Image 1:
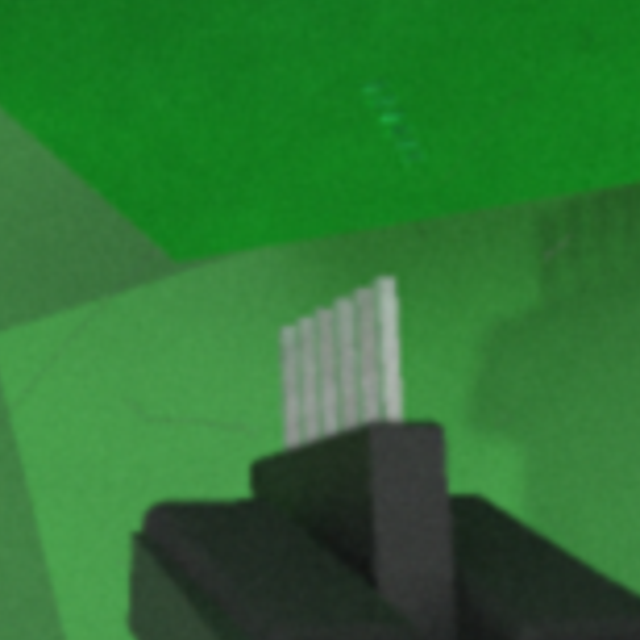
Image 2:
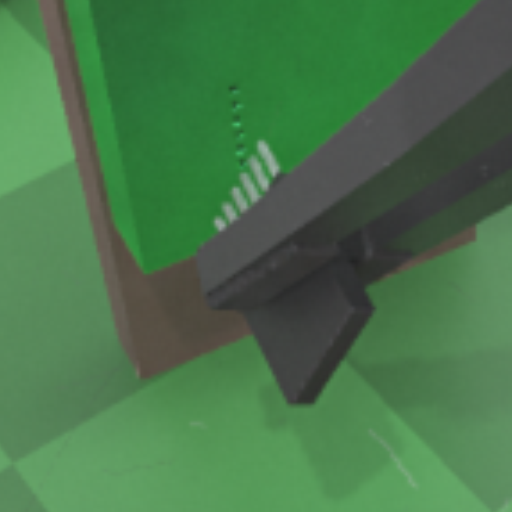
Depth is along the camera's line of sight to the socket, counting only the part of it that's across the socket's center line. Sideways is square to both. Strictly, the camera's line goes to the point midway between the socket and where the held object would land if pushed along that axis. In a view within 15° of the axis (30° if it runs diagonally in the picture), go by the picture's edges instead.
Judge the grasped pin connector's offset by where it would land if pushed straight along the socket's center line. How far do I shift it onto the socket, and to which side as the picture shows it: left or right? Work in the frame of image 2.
4.0 mm to the right

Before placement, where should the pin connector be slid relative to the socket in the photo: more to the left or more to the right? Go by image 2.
It should be slid more to the right.

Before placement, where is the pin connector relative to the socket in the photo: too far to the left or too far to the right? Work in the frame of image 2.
It's too far to the left.

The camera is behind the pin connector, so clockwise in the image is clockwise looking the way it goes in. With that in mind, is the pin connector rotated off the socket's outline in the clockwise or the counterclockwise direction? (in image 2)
It's rotated off in the clockwise direction.

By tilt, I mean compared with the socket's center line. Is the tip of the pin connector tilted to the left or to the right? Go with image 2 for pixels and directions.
The tip is tilted to the right.
